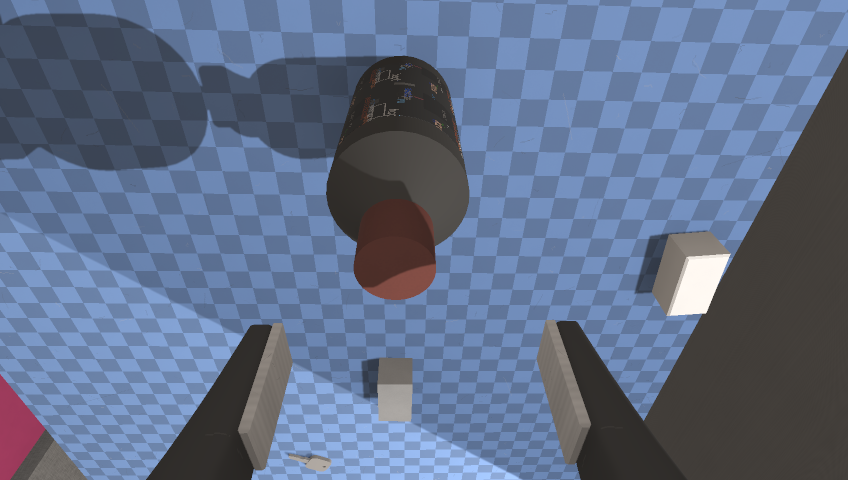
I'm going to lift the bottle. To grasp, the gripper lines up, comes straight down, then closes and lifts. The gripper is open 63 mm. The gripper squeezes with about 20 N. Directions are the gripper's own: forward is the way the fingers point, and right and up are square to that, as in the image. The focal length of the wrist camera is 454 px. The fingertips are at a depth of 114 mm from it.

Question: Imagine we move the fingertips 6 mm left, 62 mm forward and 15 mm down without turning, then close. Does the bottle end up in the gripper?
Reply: Yes

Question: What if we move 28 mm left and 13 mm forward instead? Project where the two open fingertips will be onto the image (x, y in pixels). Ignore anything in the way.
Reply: (194, 306) and (426, 303)

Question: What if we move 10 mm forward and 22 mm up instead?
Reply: (282, 249) and (544, 246)

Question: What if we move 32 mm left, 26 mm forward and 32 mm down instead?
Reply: (224, 348) and (412, 346)

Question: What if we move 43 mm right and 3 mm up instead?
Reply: (462, 332) and (714, 329)
